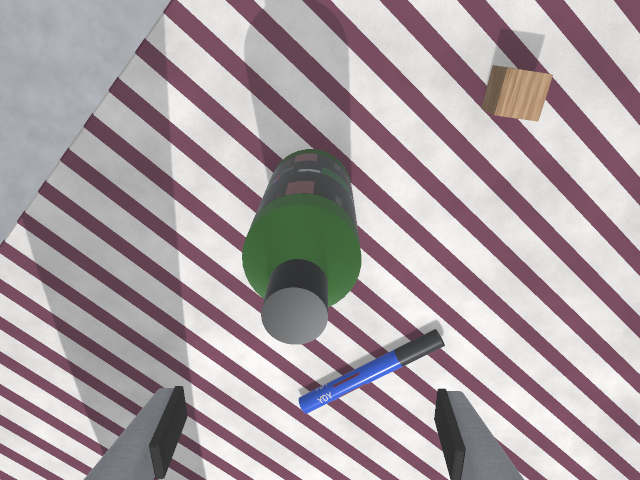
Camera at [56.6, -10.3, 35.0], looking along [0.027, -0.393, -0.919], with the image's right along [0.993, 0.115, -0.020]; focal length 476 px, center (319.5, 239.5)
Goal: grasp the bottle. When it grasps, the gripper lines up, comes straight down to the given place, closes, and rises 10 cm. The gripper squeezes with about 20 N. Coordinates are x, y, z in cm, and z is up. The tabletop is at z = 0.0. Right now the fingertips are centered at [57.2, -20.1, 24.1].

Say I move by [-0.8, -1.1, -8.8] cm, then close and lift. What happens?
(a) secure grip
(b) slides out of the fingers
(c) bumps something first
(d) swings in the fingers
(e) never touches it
a
